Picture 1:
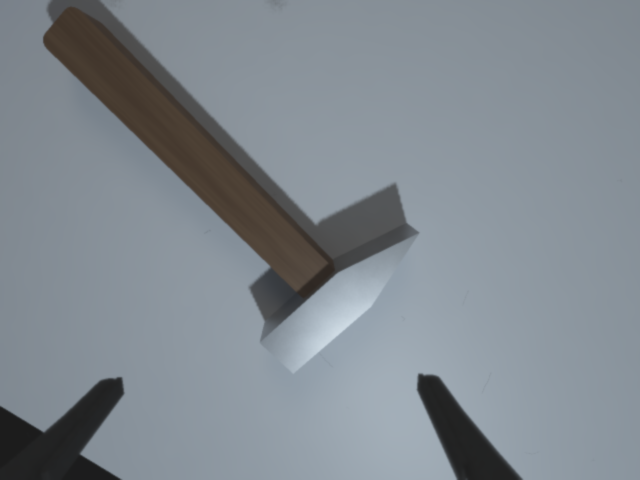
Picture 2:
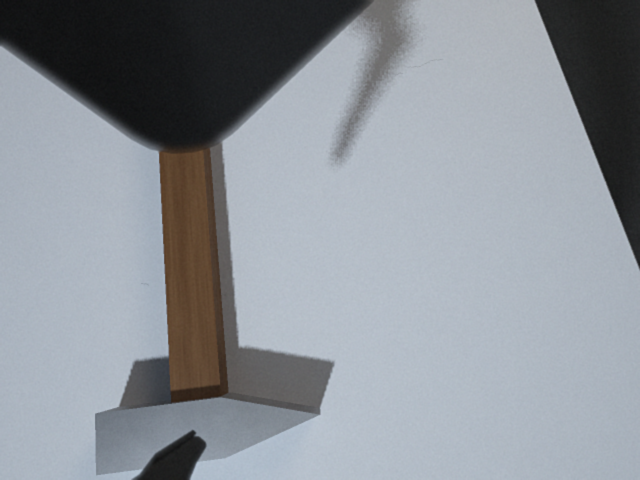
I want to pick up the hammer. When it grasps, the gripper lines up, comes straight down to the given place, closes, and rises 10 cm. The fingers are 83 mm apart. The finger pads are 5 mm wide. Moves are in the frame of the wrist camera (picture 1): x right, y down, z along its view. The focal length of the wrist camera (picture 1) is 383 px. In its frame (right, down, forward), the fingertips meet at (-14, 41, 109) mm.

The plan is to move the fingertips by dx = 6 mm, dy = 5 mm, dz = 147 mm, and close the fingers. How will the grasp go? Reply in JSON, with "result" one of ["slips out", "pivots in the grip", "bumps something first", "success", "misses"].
{"result": "pivots in the grip"}
